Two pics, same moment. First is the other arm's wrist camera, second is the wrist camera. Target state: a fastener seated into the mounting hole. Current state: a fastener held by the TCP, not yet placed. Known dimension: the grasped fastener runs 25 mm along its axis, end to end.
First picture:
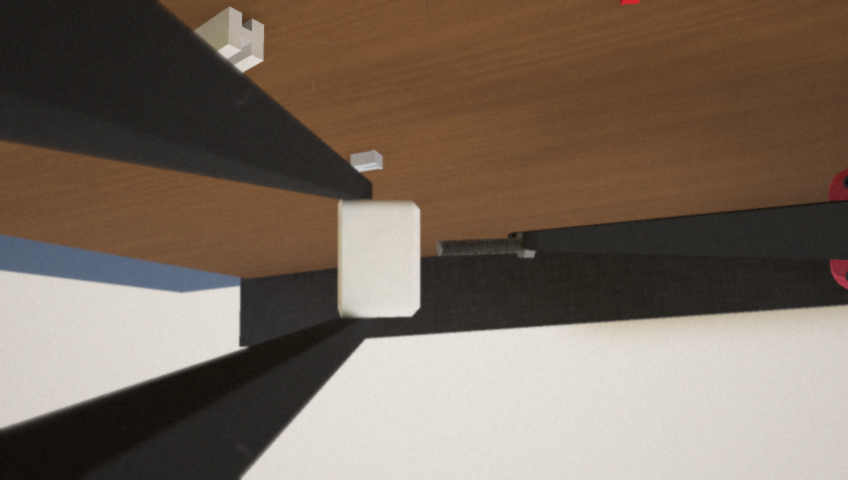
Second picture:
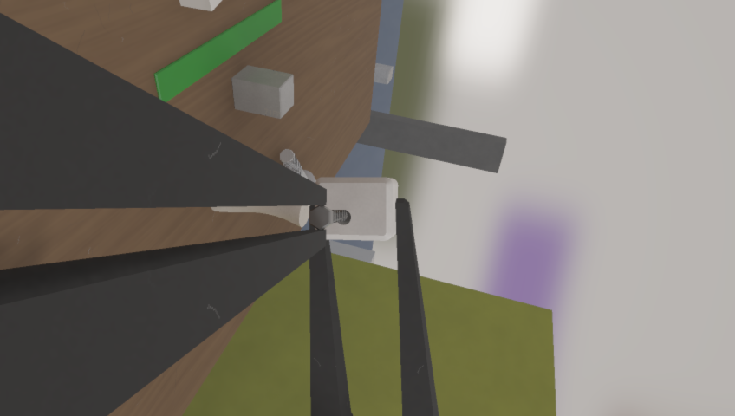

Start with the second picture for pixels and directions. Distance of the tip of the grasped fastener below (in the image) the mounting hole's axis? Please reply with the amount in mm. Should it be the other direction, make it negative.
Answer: -1

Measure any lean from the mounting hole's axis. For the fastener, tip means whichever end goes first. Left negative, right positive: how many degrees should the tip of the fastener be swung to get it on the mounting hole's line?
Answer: -1.8°

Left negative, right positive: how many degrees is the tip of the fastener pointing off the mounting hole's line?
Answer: 1.8°

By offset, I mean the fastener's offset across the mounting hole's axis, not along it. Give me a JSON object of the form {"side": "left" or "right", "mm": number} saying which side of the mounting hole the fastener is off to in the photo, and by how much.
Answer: {"side": "right", "mm": 1}

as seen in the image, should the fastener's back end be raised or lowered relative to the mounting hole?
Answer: it should be lowered.

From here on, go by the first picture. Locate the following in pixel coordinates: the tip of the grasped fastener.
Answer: [438, 248]

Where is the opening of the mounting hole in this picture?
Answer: [415, 244]

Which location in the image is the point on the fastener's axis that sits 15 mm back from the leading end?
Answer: [496, 246]

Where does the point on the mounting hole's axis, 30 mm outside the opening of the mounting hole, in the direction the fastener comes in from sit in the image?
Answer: [532, 244]

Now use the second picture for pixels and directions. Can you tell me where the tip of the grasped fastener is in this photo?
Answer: [341, 215]

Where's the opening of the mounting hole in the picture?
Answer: [343, 217]

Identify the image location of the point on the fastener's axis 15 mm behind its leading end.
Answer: [328, 216]

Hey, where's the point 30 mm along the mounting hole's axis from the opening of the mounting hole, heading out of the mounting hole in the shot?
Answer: [319, 223]

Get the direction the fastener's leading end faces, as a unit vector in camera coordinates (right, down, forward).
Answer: [0.20, -0.01, 0.98]

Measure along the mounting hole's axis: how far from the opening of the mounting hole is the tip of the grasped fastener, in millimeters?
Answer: 6 mm

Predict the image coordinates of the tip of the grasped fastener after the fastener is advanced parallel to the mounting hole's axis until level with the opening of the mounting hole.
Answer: [345, 214]

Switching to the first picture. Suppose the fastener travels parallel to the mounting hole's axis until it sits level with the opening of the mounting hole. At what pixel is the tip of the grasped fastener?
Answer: [414, 248]
